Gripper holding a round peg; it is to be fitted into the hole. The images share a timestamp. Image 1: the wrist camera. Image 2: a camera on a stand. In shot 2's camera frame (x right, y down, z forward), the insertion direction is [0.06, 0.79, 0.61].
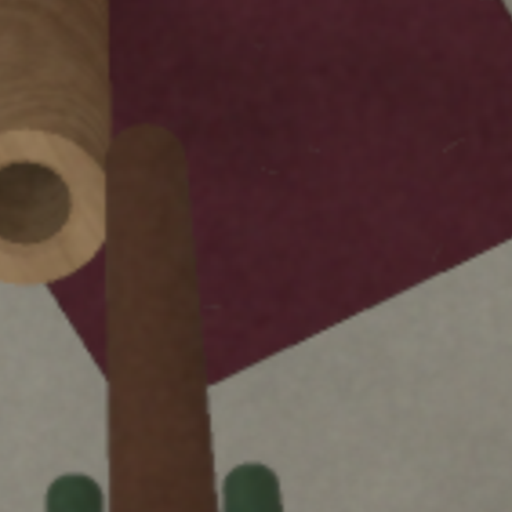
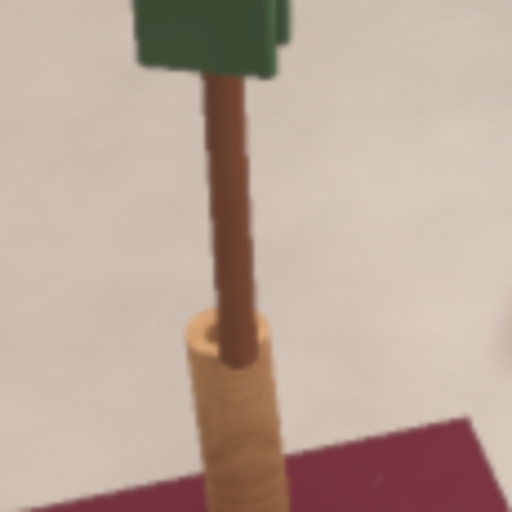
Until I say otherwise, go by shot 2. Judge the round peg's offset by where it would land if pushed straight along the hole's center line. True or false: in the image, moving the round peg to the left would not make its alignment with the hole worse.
True
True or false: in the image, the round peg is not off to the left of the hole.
True
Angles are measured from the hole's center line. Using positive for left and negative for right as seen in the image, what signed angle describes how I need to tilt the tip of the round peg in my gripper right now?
-3°
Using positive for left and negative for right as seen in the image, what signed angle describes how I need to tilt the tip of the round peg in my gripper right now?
-3°
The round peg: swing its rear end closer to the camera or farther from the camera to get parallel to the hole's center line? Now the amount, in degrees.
farther, 1°
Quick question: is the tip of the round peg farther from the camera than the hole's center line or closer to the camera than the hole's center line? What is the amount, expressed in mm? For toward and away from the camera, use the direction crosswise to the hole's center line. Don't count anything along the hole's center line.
closer, 11.7 mm
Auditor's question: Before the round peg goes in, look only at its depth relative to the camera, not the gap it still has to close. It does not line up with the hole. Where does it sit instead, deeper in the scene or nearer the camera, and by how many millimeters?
Nearer the camera, 11.7 mm
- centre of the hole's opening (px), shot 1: [25, 208]
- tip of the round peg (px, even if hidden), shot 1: [145, 159]
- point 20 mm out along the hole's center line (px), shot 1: [18, 336]
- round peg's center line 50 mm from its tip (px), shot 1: [163, 500]
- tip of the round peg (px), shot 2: [239, 358]
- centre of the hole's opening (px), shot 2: [226, 329]
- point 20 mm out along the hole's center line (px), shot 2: [215, 237]
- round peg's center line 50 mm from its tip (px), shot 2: [225, 118]
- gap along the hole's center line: 2.0 mm
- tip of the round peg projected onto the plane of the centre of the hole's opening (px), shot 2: [240, 367]
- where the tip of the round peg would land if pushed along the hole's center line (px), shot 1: [144, 148]
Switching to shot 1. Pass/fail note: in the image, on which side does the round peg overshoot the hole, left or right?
Right
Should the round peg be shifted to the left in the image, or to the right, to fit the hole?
It should be shifted to the left.
